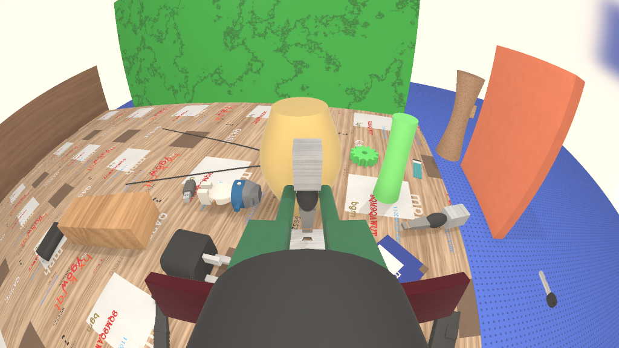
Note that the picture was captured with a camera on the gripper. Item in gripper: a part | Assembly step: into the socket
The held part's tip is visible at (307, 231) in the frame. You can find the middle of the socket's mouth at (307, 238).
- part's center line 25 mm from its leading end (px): (307, 212)
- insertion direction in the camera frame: [0.00, 0.78, 0.63]
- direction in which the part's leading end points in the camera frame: [0.00, 0.78, 0.63]
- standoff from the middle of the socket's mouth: 11.7 mm
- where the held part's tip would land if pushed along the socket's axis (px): (307, 238)

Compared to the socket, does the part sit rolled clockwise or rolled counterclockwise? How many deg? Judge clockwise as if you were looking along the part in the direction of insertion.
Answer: Hard to tell from this view: probably between 26° clockwise and 5° counterclockwise. I'd look again from closer, or from another side.

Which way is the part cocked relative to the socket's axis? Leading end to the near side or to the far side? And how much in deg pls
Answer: 0°

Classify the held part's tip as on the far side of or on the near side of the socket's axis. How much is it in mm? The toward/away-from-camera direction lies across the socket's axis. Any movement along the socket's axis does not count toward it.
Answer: 0.0 mm
